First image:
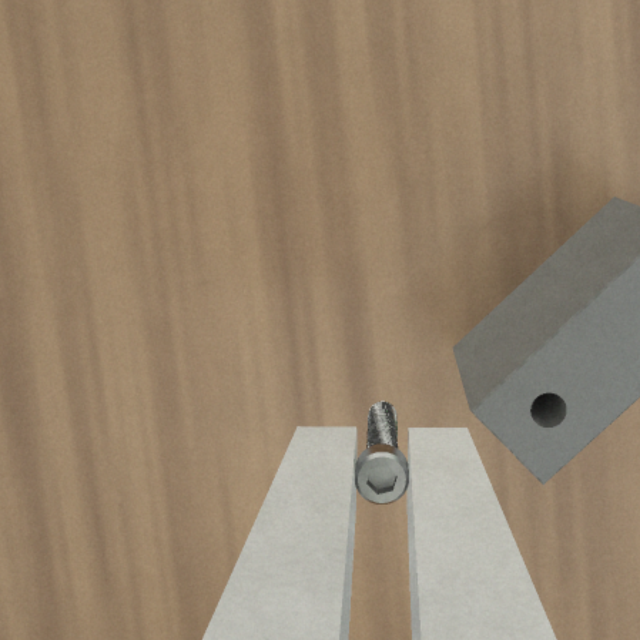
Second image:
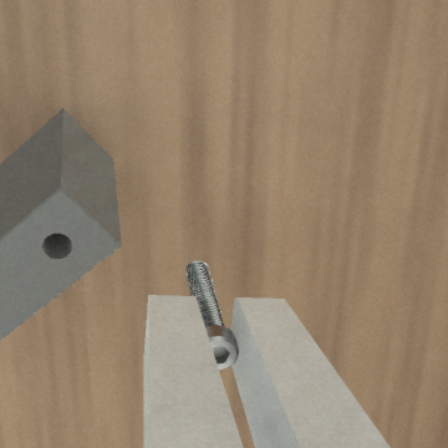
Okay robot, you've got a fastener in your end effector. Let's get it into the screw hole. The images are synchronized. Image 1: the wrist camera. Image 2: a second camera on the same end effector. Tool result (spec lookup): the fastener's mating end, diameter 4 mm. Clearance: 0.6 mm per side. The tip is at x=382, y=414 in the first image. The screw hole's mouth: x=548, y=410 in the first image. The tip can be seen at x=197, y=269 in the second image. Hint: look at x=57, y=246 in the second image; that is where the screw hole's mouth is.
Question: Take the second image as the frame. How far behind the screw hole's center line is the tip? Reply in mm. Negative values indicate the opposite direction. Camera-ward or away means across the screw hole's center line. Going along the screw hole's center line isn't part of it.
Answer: +4.4
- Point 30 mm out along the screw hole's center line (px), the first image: x=593, y=492
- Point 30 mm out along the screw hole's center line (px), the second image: x=53, y=349
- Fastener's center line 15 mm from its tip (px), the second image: x=209, y=320
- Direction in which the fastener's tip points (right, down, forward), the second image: [0.03, -0.51, 0.86]
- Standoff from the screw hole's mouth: 5.3 mm
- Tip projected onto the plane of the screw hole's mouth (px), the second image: x=193, y=254
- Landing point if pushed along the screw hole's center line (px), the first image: x=382, y=403
